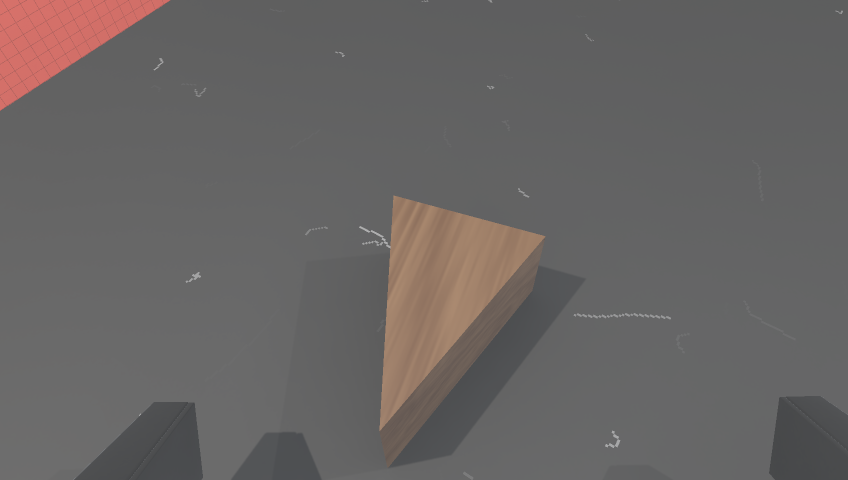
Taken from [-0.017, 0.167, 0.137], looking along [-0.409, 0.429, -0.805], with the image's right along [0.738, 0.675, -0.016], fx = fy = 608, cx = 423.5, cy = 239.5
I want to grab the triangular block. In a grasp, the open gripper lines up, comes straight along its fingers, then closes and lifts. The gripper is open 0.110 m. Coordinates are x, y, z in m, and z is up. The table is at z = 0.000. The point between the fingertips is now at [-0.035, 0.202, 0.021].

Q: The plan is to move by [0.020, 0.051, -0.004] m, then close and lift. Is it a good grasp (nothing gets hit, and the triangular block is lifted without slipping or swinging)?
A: No.
